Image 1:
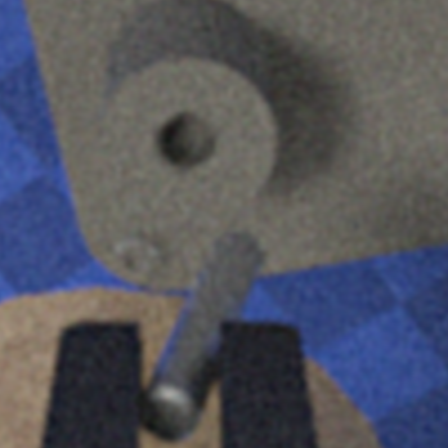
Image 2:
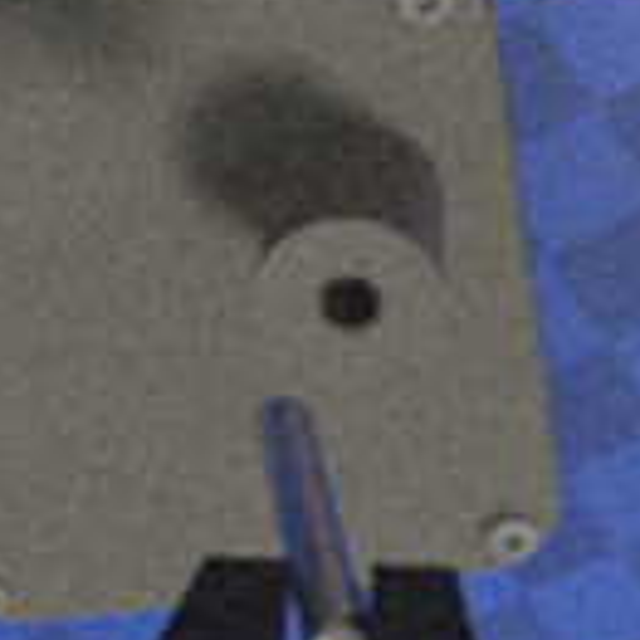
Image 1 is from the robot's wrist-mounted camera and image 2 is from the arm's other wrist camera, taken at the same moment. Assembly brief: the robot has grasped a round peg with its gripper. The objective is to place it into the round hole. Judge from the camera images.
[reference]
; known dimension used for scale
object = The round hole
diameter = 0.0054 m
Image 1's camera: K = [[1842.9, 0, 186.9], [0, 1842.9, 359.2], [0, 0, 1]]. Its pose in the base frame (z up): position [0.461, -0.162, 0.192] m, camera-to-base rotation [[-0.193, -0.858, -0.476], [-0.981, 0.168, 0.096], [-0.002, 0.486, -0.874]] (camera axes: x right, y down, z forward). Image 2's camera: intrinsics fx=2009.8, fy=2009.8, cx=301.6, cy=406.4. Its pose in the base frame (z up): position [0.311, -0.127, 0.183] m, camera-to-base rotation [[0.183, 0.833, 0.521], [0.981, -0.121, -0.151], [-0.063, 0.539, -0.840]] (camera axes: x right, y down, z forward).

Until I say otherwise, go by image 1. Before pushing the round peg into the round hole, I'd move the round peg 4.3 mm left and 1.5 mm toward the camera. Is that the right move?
No. Tilt the round peg's rear end 12 deg right, pivoting on its tip. Then make that move, and push it straight in.
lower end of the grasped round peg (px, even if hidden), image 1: (237, 252)
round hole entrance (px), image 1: (187, 143)
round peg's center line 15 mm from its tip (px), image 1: (202, 334)
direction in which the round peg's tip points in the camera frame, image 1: [0.21, -0.47, 0.86]
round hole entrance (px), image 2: (348, 304)
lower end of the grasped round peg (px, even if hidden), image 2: (282, 417)
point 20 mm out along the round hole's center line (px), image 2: (337, 430)
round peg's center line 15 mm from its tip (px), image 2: (310, 530)
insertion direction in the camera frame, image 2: [0.06, -0.54, 0.84]
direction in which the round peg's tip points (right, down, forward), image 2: [-0.14, -0.54, 0.83]
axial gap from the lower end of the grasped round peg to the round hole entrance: 20.6 mm
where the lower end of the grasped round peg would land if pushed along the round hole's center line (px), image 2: (299, 288)
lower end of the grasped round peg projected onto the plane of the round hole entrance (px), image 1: (233, 157)
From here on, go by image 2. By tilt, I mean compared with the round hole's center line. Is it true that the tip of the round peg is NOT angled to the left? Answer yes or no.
no
